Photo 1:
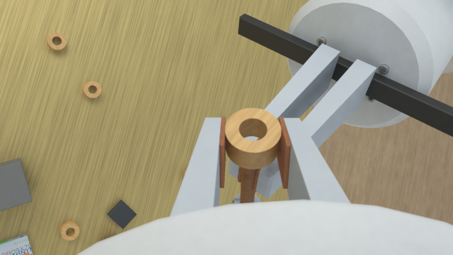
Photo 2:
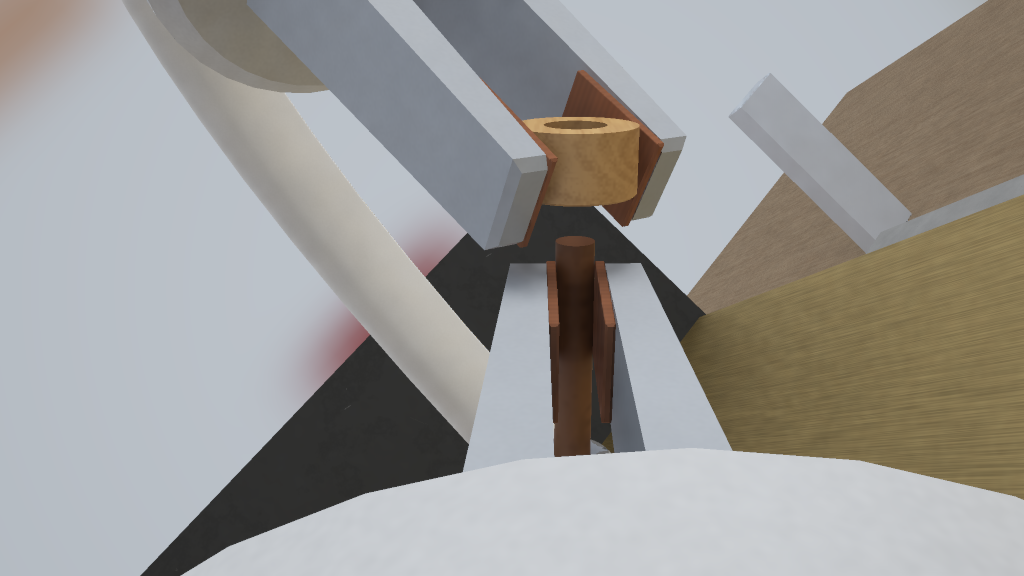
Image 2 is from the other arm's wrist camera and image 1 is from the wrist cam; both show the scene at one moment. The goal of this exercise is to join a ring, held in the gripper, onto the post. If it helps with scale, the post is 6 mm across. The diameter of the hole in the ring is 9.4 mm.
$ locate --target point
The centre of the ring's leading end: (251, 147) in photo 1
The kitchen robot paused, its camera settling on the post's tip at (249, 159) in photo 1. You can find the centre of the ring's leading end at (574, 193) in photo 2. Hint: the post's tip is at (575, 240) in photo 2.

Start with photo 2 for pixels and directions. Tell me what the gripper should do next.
It's lined up and straight, so guide it straight on.
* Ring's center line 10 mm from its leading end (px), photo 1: (253, 129)
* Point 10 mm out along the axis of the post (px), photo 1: (250, 143)
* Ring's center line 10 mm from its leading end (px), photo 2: (575, 125)
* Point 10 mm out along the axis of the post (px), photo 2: (576, 176)
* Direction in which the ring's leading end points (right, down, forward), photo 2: [0.01, 0.95, 0.31]
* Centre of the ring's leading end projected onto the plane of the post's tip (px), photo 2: (573, 241)
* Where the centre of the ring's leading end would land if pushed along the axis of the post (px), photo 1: (251, 158)
